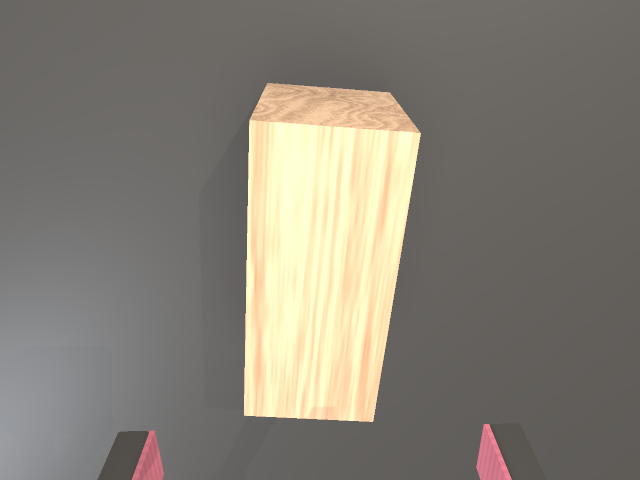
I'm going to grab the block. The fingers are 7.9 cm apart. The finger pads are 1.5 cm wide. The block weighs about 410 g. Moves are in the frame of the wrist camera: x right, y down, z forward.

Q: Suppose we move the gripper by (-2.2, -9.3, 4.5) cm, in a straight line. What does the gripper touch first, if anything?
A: Nothing

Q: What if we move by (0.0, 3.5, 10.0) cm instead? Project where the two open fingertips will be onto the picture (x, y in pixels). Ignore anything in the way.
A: (230, 437) and (409, 433)
